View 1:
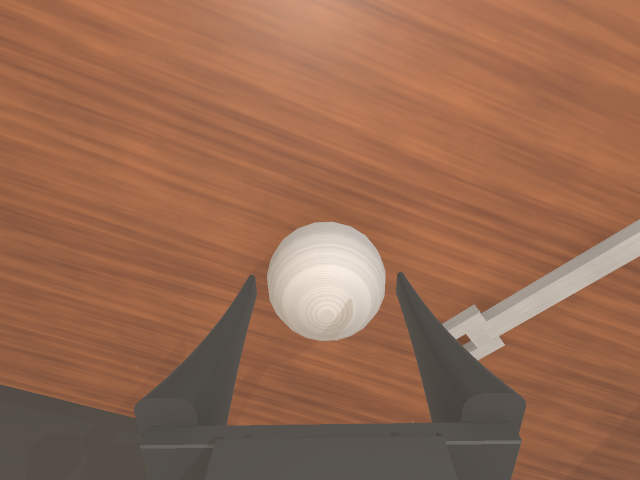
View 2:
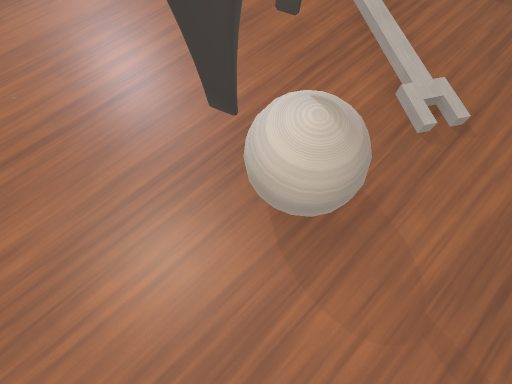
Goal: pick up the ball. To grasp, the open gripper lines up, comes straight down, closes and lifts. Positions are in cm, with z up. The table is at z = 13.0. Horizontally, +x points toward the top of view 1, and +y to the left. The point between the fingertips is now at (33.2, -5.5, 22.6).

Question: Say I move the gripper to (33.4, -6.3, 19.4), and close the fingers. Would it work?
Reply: No.

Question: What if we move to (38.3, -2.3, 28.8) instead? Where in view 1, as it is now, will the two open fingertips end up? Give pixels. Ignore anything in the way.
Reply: (78, 242) and (329, 237)

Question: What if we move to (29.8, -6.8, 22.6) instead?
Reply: (286, 345) and (416, 343)

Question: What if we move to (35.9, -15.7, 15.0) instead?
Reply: (440, 182) and (546, 179)
